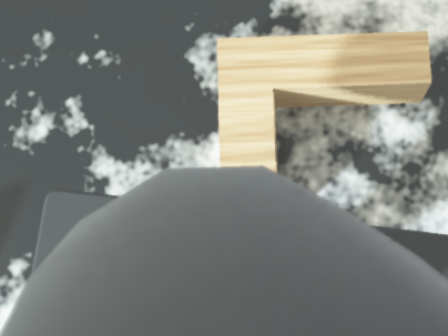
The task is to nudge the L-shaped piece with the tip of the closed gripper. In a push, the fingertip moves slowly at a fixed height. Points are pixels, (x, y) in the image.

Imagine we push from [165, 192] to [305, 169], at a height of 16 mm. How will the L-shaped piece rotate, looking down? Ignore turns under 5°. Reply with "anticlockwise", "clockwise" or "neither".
anticlockwise
